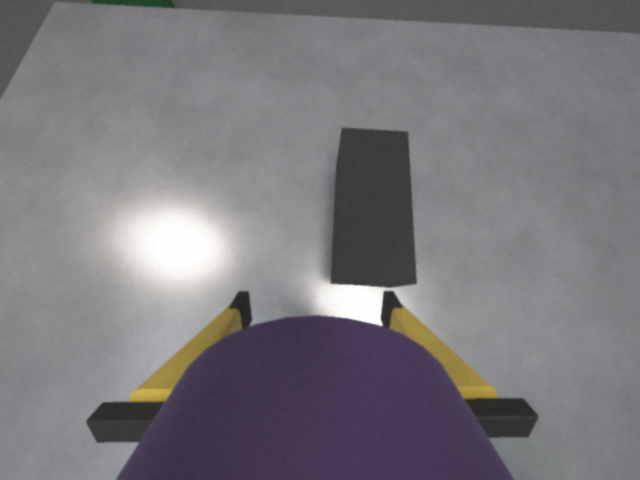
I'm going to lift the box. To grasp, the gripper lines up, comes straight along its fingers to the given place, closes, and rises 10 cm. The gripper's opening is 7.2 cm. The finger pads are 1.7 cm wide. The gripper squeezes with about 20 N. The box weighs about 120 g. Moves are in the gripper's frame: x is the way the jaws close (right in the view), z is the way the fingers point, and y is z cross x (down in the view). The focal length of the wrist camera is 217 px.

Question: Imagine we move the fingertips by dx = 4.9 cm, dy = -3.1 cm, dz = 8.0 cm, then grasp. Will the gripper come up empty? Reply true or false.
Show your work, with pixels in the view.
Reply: Open fingertips: (331, 216) and (415, 216)
Their height above the table: 4.7 cm
Way in: clear.
The fingers overlap it by 2.0 cm from their tips.
Width at the pads: 6.0 cm
Once gripped, the pads press on it head-on.
Weight: about 120 g
Center of mass: (367, 211)
The pads can hold that.
Answer: false

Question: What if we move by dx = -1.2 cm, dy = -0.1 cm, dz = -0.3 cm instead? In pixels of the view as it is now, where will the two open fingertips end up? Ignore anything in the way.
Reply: (226, 308) and (360, 307)

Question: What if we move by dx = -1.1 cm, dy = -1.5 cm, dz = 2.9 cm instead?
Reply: (244, 258) and (353, 259)

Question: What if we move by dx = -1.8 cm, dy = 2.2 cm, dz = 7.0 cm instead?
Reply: (255, 277) and (336, 277)

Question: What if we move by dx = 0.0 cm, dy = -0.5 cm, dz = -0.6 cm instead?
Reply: (246, 304) and (385, 304)

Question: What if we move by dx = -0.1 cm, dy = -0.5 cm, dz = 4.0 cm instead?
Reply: (265, 265) and (364, 265)

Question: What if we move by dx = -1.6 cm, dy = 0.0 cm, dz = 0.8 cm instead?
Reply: (228, 297) and (350, 297)

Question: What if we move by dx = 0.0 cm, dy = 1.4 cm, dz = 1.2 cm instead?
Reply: (258, 312) and (373, 312)
